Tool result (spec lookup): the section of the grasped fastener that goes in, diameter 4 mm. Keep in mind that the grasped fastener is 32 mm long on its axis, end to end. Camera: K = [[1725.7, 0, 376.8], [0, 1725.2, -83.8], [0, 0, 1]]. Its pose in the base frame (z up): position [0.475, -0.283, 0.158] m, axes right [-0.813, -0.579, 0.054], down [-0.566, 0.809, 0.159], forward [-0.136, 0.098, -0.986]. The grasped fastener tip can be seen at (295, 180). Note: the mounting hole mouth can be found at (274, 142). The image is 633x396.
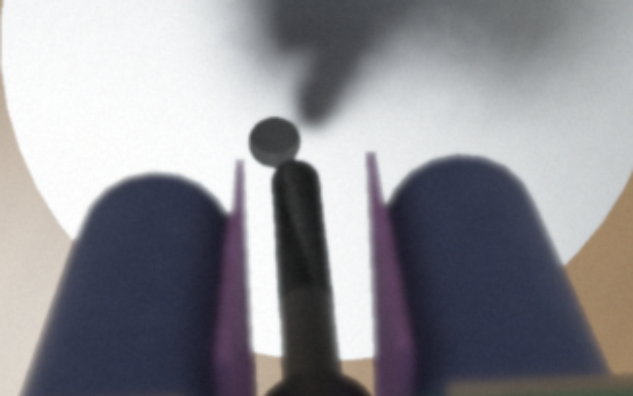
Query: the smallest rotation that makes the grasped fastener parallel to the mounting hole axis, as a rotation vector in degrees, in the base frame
[9, 9, 0]
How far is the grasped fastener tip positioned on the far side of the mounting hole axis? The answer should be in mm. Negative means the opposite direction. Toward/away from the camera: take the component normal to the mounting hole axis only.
1
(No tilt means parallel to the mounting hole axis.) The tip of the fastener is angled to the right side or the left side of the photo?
It is angled to the left side.
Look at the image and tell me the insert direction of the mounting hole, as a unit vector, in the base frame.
[0.00, 0.00, -1.00]
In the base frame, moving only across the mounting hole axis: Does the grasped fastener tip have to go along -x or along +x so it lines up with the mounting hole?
+x
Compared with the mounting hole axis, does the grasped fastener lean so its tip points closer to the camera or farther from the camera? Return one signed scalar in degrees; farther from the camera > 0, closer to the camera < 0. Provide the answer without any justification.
-13
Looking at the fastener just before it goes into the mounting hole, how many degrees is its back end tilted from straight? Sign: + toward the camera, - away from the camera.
-13°
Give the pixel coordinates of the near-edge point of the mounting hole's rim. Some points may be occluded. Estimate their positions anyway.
(274, 116)
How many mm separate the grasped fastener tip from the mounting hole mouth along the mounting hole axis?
7 mm
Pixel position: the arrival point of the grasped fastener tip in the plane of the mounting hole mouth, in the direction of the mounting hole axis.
(294, 153)
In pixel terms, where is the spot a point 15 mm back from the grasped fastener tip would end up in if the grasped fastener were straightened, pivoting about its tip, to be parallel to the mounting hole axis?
(297, 249)
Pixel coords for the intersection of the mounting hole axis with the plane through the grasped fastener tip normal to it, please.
(273, 169)
